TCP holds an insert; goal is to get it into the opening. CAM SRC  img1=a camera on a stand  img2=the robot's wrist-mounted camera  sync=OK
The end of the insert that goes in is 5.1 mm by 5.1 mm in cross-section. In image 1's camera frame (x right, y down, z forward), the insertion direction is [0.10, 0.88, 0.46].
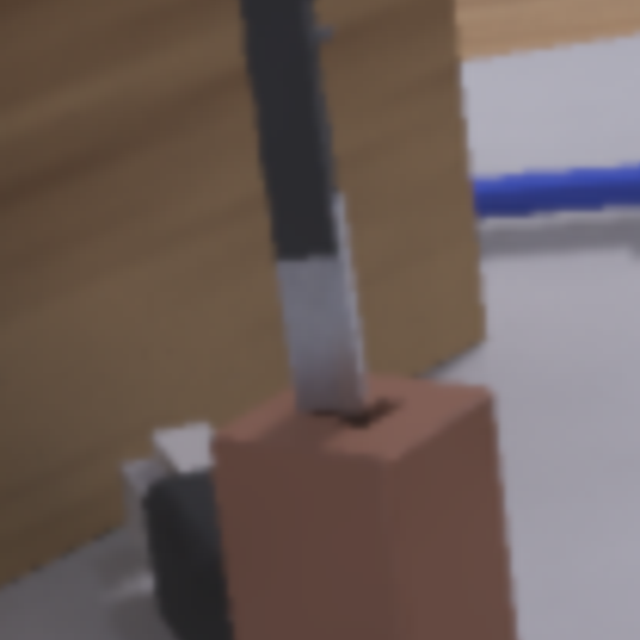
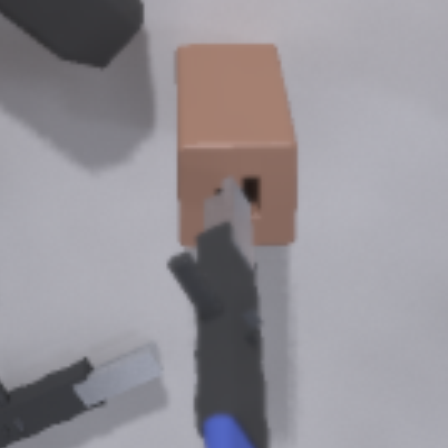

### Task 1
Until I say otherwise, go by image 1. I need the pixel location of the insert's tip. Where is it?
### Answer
[332, 405]
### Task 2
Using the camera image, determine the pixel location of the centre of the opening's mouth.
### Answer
[351, 411]
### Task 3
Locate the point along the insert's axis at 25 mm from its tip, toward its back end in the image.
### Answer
[285, 70]
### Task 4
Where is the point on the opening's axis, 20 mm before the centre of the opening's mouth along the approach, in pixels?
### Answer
[320, 145]
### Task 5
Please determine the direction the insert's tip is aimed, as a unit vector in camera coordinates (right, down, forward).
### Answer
[0.12, 0.89, 0.45]
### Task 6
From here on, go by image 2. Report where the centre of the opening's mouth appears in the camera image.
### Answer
[237, 197]
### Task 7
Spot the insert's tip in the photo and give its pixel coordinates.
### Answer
[224, 197]
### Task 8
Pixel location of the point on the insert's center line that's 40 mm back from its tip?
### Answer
[231, 409]
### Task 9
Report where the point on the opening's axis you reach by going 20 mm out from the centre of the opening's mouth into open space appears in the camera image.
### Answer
[247, 288]
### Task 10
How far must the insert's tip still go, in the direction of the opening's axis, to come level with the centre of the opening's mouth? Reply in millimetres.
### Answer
0.2 mm
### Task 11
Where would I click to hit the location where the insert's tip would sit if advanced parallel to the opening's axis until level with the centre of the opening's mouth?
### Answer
[224, 196]
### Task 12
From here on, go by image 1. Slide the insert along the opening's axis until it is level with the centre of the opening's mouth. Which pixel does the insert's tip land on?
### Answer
[332, 408]
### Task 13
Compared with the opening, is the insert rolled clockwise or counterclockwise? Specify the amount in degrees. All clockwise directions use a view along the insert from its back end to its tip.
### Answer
counterclockwise, 28°
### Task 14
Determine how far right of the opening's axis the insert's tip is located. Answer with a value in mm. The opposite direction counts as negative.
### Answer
-1.4
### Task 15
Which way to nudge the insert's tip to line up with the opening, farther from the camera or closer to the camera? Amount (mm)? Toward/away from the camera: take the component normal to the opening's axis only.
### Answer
closer, 1.2 mm
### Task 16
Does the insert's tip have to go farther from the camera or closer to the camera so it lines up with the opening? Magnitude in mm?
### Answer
closer, 1.2 mm
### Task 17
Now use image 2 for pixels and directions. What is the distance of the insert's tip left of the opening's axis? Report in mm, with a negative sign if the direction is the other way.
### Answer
1.8
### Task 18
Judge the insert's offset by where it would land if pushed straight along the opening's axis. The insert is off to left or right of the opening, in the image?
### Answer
Left
